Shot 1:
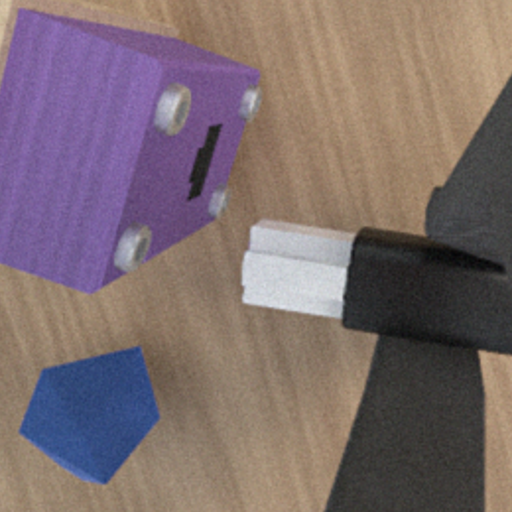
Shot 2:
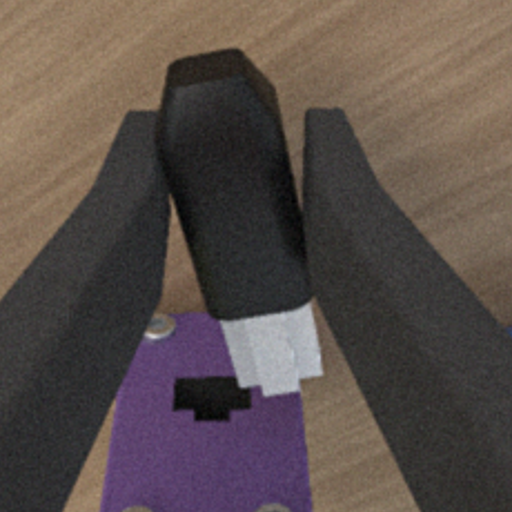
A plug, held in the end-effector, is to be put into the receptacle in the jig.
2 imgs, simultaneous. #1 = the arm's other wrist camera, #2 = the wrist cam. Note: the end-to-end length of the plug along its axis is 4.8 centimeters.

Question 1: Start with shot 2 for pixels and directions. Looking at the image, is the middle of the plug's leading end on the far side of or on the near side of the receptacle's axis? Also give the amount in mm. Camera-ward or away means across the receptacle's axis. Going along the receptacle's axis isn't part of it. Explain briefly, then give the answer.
Shot 2: tip at (280, 365), receptacle at (212, 393)
Shot 1: tip at (252, 259), receptacle at (204, 162)
Let g be the gap along the axis, d the offset away from shot 2's camera, and s the offset to the right in shot 2
s ≈ 10.2 mm
In shot 2 it looks 3.4 mm out along the axis: 0.69 g + 0.72 d - 0.04 s = 3.4
In shot 1 it looks 11.1 mm out along the axis: 0.97 g + 0.24 d + 0.04 s = 11.1
Solving: g = 12.7 mm, d = -6.9 mm
So: 6.9 mm to the near side
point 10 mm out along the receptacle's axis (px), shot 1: (266, 184)
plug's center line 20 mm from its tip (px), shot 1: (383, 281)
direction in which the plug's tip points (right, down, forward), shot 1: [-0.99, -0.16, -0.02]
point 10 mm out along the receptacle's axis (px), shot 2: (210, 345)
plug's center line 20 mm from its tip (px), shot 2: (252, 256)
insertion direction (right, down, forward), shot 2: [0.01, 0.85, 0.53]
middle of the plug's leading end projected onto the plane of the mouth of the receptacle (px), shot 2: (278, 427)
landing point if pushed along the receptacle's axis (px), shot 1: (171, 230)
